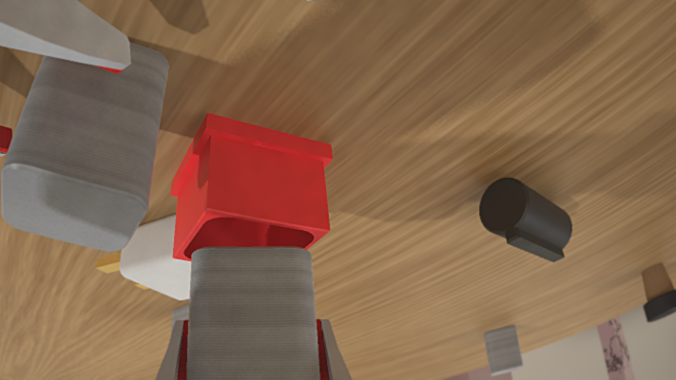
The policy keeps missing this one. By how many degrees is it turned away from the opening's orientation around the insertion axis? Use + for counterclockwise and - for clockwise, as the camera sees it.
22°

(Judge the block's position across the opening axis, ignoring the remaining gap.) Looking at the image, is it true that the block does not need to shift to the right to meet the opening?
Yes

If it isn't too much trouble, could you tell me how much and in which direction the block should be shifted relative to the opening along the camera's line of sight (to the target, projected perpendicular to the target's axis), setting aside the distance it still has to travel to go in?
3.9 mm away from the camera
